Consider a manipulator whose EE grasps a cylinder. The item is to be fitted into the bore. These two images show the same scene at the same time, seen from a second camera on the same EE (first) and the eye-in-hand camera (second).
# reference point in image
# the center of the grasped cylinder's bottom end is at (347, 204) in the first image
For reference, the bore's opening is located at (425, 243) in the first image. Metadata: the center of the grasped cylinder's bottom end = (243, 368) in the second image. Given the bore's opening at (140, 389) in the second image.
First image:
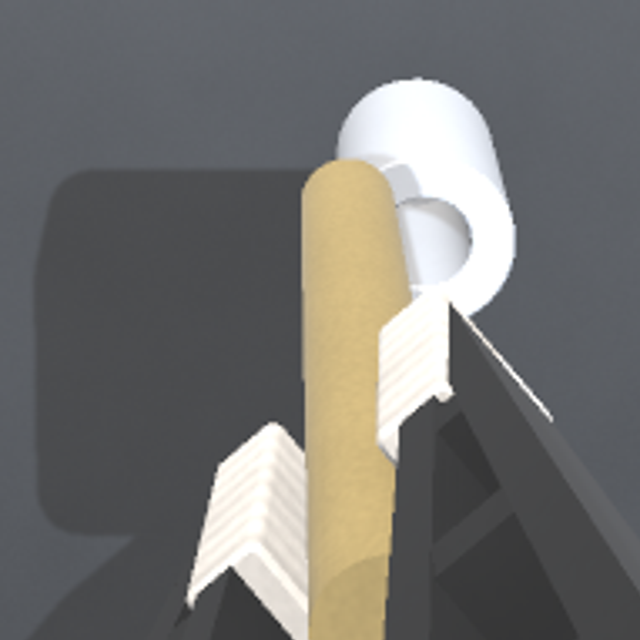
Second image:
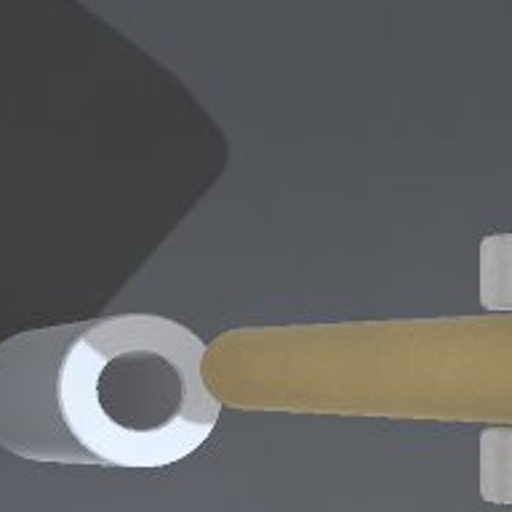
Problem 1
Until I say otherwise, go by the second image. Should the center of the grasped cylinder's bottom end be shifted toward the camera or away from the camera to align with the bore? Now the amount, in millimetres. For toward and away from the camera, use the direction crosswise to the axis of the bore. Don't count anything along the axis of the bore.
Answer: Toward, 11 mm

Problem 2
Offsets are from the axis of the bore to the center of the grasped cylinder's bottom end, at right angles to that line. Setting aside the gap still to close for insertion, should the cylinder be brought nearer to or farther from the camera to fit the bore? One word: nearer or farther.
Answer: nearer

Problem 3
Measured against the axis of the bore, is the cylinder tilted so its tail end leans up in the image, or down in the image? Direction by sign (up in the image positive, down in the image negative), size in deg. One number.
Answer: -3

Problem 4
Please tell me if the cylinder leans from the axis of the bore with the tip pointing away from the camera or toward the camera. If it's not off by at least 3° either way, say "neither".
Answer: neither

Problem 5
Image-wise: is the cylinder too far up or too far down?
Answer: Too far up

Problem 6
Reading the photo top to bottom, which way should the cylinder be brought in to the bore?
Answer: Toward the bottom
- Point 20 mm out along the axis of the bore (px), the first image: (435, 325)
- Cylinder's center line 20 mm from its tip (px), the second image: (351, 368)
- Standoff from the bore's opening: 4 mm
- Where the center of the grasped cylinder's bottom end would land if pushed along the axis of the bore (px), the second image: (225, 370)
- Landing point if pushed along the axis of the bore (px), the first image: (347, 190)
